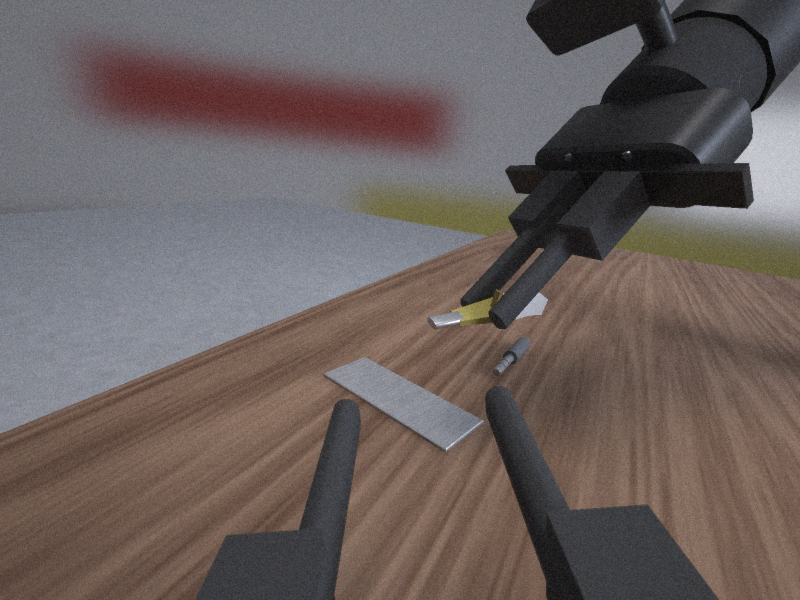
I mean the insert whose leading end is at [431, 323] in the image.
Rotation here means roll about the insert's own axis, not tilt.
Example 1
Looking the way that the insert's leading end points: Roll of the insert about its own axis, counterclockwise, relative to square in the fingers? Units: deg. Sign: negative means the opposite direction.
19
